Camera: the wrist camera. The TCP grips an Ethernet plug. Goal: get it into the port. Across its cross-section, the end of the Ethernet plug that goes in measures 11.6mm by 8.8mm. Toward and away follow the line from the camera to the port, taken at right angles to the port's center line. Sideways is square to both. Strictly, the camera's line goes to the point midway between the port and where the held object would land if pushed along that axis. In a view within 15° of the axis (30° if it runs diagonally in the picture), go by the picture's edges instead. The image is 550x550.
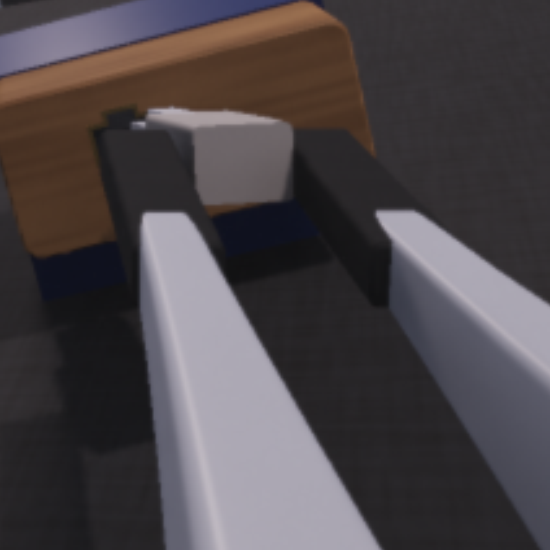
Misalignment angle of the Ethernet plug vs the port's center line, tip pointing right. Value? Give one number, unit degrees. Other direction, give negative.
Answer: -14
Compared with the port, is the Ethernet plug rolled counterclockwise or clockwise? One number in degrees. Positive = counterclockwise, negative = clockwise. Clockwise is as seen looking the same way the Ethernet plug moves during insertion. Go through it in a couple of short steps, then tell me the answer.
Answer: Across its tip, its midline runs from (160, 114) to (162, 162)
Matched to the port, that would run from (154, 115) to (167, 161)
So it's rolled about 14° clockwise
Final answer: -14
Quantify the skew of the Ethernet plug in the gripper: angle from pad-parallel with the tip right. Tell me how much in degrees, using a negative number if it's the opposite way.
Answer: -10
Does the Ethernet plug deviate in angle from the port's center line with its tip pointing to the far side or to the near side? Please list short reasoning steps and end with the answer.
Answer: Tip at (161, 138)
30 mm back along its center line: (223, 157)
If it were straight, that would be at (191, 204)
The difference has a component of 29.5 px to the near side
At about 6.11 px/mm, that's 29.5 / 6.11 = 4.8 mm
Its tail end leans asin(4.8 / 30) = 9° that way, so its tip points to the far side
Final answer: Far side
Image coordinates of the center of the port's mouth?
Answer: (126, 138)
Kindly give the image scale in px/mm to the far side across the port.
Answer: 5.0
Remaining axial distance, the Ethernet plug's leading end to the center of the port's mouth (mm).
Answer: 8.1 mm
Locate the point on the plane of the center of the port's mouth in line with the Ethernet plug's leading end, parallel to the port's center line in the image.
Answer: (154, 124)
